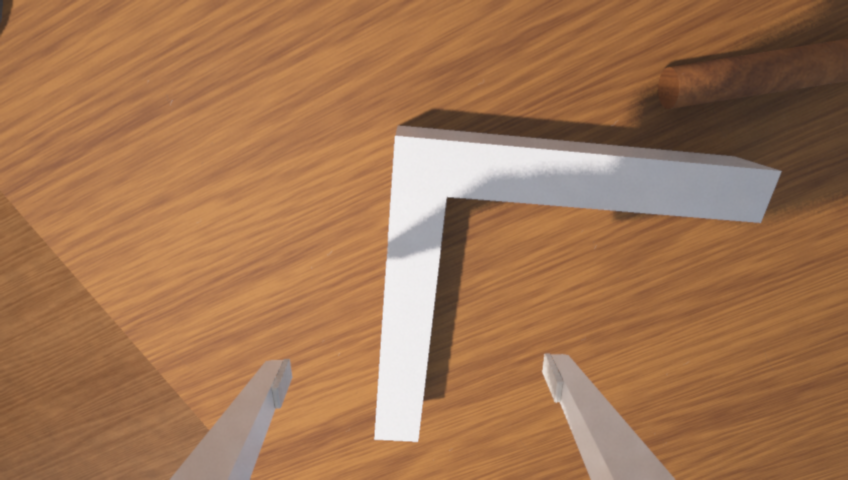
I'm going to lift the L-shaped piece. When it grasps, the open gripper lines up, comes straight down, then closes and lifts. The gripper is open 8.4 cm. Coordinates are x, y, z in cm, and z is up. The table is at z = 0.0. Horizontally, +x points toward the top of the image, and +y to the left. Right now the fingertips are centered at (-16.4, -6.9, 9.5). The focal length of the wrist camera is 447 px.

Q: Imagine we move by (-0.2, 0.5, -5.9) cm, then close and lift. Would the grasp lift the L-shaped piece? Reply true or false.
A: false
